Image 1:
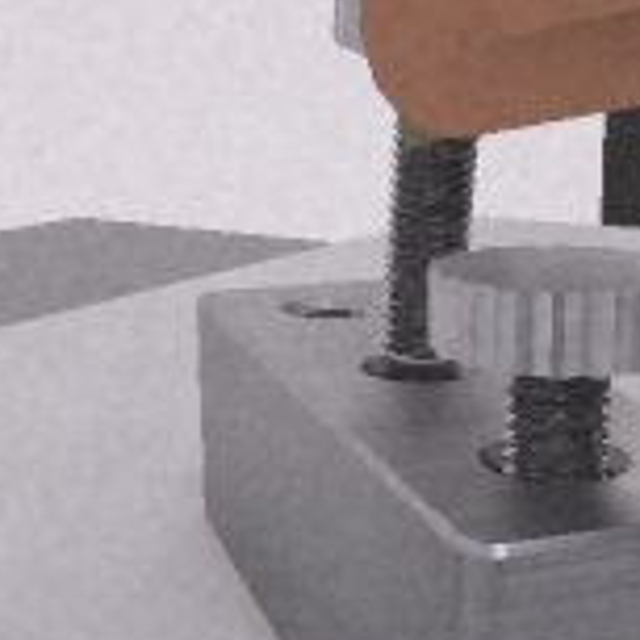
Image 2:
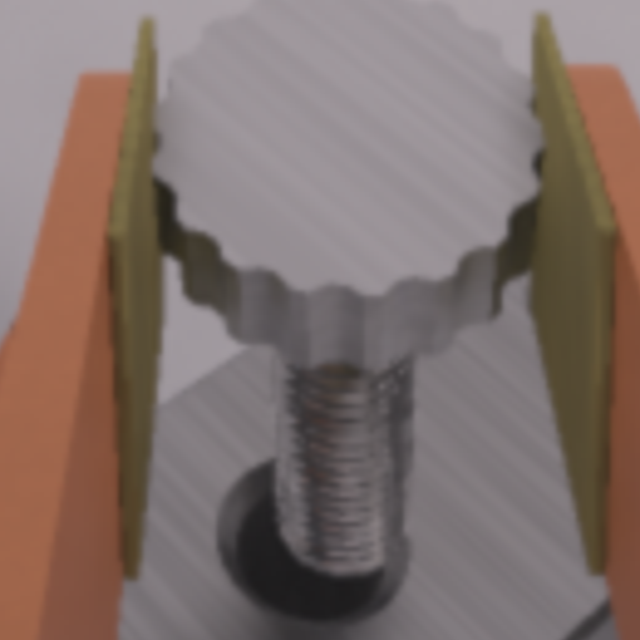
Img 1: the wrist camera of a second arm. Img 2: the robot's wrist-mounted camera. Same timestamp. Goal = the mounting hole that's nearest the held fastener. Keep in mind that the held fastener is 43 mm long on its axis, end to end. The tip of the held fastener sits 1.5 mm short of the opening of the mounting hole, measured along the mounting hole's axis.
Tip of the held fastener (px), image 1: (418, 349)
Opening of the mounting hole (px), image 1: (420, 366)
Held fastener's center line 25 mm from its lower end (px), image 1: (435, 145)
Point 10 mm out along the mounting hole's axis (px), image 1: (420, 283)
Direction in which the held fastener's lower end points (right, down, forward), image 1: [-0.07, 0.91, 0.40]
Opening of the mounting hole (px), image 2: (313, 537)
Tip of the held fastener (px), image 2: (343, 514)
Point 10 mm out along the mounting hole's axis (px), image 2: (330, 445)
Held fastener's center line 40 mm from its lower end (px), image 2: (346, 161)
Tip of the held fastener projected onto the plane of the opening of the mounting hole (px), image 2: (340, 527)
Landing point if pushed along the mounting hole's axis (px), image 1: (418, 361)
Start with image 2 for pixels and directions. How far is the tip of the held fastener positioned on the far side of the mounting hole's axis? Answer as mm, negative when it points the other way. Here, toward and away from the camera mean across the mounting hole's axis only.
+1.4
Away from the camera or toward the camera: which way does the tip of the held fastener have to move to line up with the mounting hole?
Toward
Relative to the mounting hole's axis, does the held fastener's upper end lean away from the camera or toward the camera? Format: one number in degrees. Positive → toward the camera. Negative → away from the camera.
+9
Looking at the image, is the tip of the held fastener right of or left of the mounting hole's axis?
Right
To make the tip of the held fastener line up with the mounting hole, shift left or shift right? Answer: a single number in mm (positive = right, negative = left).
-1.8
